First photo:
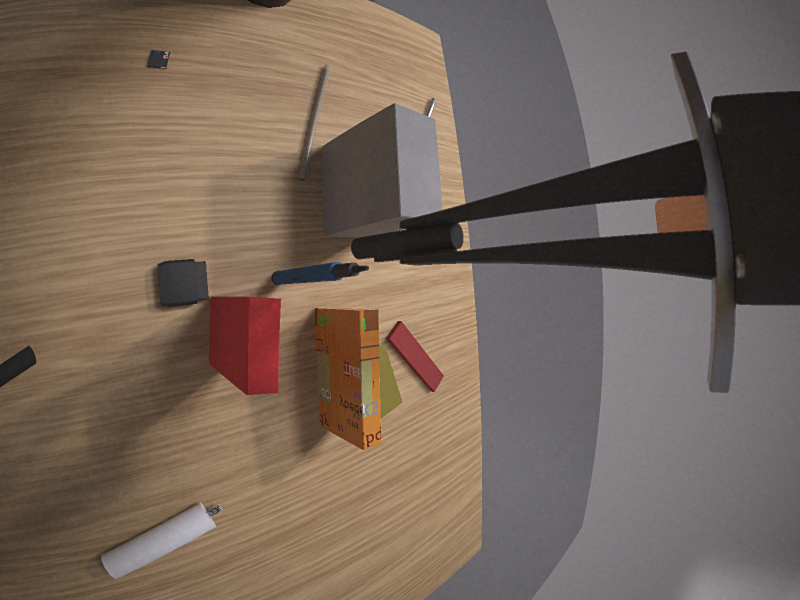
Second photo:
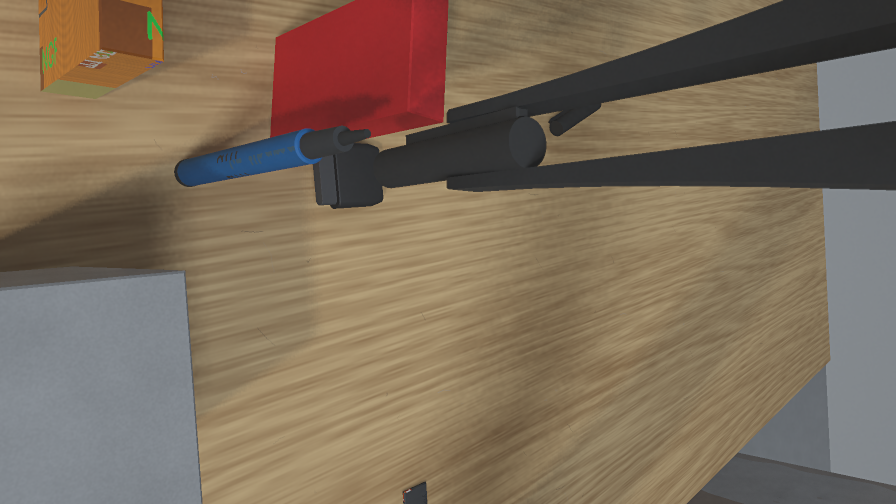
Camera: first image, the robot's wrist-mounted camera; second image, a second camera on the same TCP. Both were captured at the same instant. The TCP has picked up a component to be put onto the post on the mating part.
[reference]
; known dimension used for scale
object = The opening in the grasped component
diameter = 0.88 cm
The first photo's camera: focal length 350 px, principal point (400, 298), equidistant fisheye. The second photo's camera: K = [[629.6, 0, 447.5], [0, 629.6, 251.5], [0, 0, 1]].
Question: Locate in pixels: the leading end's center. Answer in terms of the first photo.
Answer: (358, 248)
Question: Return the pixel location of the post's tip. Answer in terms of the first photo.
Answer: (367, 268)
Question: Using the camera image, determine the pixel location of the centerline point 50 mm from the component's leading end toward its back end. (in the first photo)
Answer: (445, 236)
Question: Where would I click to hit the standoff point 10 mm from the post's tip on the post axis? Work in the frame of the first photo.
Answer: (379, 266)
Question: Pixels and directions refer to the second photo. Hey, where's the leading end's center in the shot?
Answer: (389, 168)
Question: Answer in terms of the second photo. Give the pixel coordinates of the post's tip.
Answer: (367, 133)
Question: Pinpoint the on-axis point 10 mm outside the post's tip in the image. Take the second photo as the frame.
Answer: (391, 128)
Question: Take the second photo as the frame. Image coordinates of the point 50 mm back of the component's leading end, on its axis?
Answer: (510, 146)
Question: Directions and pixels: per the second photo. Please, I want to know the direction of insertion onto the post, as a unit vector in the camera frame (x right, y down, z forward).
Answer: [-0.71, 0.01, 0.70]
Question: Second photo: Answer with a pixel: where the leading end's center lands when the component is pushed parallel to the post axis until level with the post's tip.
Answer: (386, 169)
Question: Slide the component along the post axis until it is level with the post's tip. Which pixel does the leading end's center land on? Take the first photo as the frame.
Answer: (356, 248)
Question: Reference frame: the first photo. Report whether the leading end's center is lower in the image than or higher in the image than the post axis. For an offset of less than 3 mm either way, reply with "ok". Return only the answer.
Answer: higher
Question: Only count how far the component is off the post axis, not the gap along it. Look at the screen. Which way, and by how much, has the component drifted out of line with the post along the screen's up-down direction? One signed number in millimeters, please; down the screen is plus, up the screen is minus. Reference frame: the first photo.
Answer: -10 mm
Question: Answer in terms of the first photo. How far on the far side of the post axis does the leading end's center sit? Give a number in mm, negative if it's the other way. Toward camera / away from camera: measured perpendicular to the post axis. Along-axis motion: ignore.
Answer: -5
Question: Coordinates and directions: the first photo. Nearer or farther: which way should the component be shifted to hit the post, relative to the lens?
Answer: Farther
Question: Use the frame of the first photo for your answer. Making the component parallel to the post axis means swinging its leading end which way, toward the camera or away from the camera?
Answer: away
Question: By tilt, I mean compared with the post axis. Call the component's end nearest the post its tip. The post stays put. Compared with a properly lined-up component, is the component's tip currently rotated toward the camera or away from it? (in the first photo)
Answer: The tip is rotated 9° toward the camera.
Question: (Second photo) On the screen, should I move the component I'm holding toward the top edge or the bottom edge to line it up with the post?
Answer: top
